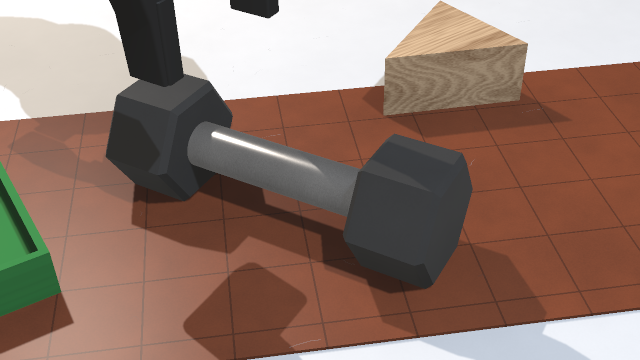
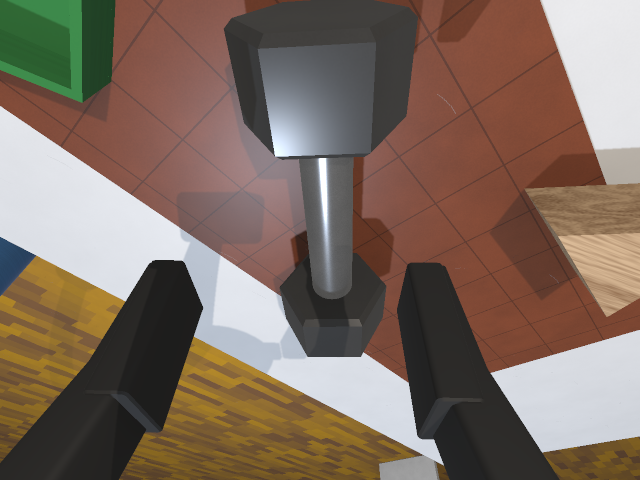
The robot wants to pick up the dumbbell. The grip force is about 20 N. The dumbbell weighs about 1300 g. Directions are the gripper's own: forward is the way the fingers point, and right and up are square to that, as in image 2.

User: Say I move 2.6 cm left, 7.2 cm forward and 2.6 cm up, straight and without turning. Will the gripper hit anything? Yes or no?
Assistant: Yes
